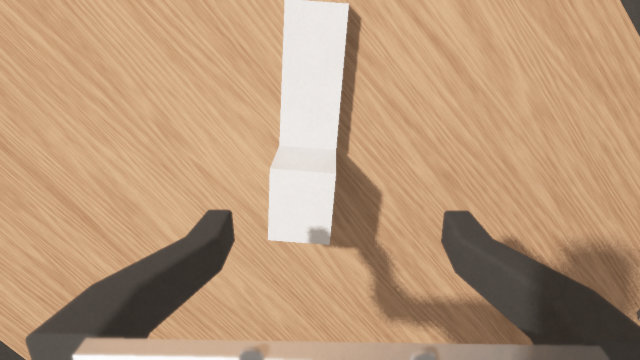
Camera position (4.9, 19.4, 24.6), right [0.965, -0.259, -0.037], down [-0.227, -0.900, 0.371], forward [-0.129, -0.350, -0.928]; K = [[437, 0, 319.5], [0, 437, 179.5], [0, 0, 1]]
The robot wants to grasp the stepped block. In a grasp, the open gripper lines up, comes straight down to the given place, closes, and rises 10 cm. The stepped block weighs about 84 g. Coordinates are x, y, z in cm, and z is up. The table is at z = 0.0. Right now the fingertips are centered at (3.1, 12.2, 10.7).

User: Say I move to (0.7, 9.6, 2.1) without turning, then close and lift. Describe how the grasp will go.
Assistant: It's held firmly, and lifts cleanly.

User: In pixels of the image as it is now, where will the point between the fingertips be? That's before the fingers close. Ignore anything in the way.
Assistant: (308, 204)

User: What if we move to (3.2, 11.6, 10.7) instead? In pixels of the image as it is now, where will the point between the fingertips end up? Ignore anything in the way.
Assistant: (344, 240)

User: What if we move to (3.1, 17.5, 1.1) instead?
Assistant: (312, 52)

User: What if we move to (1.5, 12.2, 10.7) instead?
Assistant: (294, 236)

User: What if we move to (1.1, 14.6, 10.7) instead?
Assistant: (264, 179)

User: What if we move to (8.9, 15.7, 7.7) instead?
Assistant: (464, 78)

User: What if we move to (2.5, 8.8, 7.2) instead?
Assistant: (342, 257)

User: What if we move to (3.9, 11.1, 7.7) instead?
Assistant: (361, 213)
